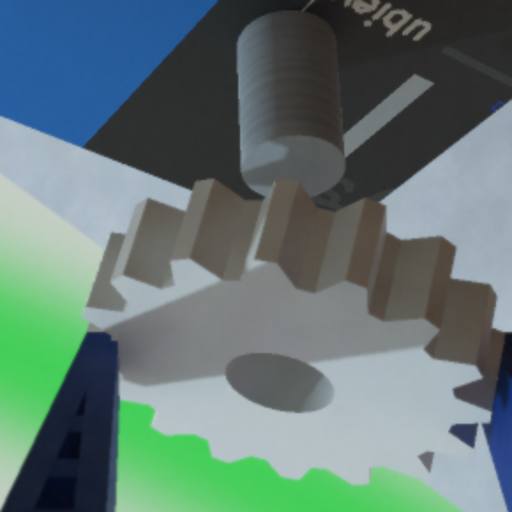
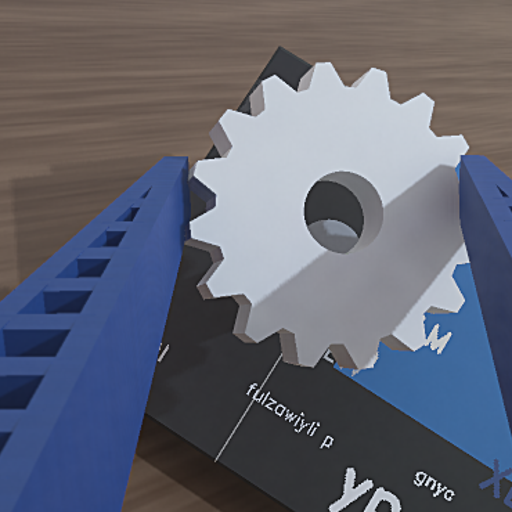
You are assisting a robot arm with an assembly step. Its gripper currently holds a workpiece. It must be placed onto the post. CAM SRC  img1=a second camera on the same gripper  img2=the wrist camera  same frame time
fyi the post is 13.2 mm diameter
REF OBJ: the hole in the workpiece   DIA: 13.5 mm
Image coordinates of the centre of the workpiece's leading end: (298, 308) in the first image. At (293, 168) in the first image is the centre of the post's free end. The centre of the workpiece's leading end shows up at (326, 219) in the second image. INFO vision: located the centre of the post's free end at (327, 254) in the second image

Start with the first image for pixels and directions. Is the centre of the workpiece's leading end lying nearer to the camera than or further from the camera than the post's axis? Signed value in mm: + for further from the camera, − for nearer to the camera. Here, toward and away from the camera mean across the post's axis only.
4.7
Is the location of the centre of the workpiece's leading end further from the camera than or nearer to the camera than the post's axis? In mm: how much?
4.7 mm further
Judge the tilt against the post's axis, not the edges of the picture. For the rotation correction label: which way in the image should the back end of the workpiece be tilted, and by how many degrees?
Right, 15°
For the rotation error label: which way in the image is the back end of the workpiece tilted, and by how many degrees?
Left, 15°
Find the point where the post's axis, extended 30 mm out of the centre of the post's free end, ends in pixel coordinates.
(304, 374)
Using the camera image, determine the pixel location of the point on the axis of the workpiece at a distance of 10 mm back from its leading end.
(281, 376)
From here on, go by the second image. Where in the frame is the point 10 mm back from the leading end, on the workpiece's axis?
(342, 212)
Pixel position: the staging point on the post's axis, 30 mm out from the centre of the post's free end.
(328, 240)
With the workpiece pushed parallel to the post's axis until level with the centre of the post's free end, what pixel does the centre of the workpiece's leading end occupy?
(326, 229)
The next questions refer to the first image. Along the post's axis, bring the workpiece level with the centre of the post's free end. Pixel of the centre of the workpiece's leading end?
(292, 191)
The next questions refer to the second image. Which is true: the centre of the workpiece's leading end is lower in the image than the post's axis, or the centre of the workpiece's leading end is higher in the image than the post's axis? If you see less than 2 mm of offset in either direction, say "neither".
Higher
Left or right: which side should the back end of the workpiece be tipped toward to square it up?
Left
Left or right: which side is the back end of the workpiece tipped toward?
Right
